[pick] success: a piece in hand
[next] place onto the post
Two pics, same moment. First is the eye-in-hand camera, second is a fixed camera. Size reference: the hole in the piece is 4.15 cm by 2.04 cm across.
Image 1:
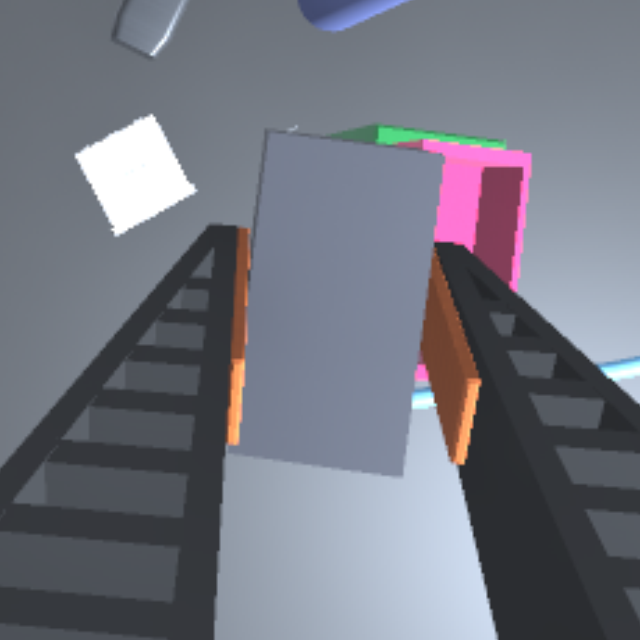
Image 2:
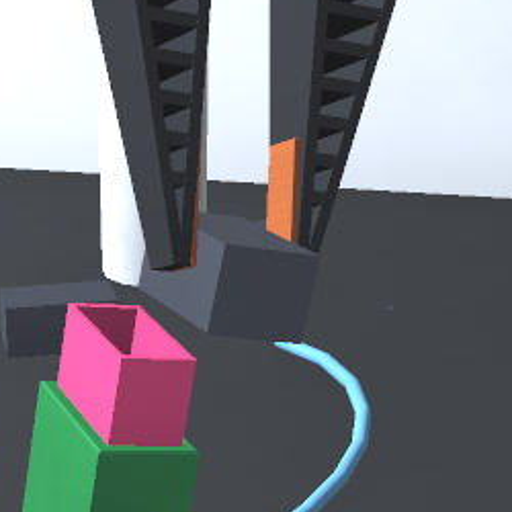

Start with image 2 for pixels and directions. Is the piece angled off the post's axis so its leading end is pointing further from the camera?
no

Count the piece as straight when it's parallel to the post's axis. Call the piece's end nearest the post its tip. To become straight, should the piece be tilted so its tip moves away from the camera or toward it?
It should be tilted so its tip moves away from the camera.

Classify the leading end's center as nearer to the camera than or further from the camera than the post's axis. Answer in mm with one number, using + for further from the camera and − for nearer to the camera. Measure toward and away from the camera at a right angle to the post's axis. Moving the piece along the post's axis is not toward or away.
14.2

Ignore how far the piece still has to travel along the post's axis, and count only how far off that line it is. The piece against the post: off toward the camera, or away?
away

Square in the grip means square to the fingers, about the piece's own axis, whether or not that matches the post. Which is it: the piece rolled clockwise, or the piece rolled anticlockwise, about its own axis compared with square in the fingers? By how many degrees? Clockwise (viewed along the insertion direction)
3.1° clockwise

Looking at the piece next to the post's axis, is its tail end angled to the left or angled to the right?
right

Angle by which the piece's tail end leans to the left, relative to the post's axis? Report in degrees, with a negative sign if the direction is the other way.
-2.1

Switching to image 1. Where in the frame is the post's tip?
(464, 264)

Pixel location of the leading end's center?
(322, 277)

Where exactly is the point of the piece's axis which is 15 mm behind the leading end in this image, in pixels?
(331, 295)

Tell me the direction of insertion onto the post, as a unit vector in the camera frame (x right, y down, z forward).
[-0.05, 0.05, 1.00]

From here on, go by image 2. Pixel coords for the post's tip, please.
(130, 330)

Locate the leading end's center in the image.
(216, 315)

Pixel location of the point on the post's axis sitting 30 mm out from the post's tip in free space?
(148, 209)

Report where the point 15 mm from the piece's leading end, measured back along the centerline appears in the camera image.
(228, 256)

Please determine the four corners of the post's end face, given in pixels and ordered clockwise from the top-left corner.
(68, 302), (138, 305), (196, 360), (121, 358)

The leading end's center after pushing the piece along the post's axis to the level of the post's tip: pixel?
(214, 326)

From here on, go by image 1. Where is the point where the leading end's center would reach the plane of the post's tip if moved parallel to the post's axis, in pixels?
(319, 275)
